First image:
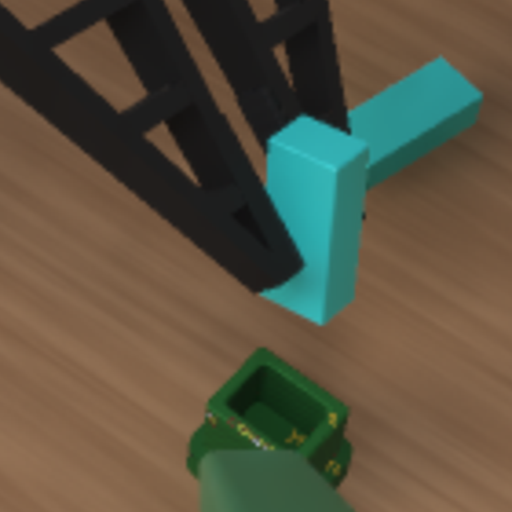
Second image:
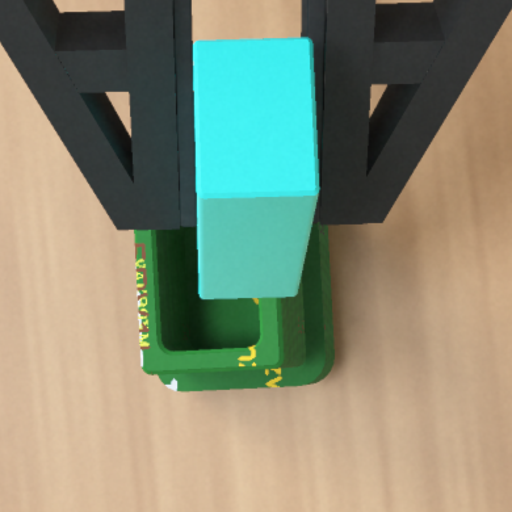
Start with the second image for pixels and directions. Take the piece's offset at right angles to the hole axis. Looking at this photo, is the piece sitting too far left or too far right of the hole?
It's sitting too far right.
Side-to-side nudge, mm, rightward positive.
-8 mm
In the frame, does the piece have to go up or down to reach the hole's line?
It has to go down in the frame.
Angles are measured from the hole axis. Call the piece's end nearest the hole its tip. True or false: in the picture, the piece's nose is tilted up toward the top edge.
False
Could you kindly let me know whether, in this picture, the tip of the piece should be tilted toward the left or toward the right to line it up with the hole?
The tip should be tilted toward the right.
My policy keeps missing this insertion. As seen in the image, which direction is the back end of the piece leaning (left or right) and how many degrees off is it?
Right, 13 degrees
